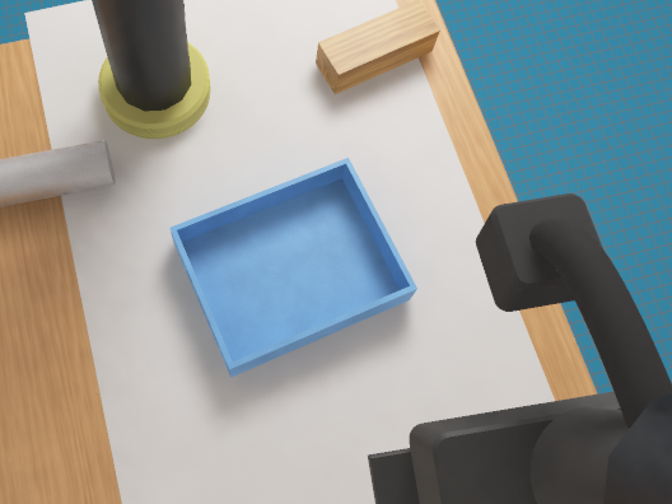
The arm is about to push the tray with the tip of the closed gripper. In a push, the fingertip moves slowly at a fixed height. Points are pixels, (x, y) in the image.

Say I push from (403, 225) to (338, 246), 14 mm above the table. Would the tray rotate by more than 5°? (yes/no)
no
